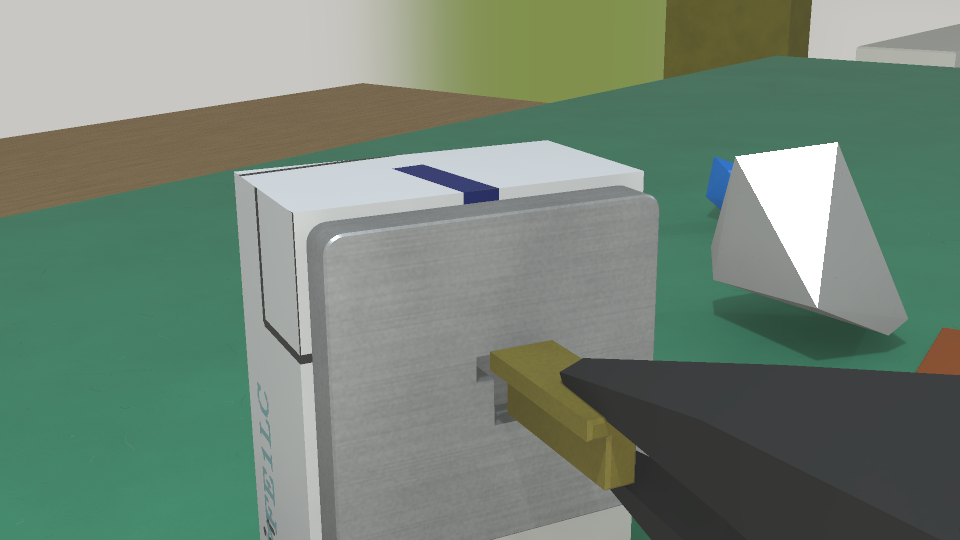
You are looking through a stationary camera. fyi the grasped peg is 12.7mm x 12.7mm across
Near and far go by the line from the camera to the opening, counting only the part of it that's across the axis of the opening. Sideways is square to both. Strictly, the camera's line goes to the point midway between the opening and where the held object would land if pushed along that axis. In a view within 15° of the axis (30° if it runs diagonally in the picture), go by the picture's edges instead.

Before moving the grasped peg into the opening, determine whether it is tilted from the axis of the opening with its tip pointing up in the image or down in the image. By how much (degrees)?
0 degrees
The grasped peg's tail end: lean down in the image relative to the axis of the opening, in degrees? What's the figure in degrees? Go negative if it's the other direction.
0
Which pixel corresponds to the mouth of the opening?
(511, 386)
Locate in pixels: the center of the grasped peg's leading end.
(519, 377)
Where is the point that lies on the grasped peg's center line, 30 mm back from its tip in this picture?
(609, 442)
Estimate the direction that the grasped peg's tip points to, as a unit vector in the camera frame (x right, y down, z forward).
[-0.44, -0.26, 0.86]
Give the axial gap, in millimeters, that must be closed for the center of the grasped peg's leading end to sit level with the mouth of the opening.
1.1 mm
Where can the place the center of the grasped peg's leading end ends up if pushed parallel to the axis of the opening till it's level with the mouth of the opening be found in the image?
(516, 375)
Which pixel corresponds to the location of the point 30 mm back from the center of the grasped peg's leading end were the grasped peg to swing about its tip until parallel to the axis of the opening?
(609, 441)
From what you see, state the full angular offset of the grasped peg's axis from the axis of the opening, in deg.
0 degrees
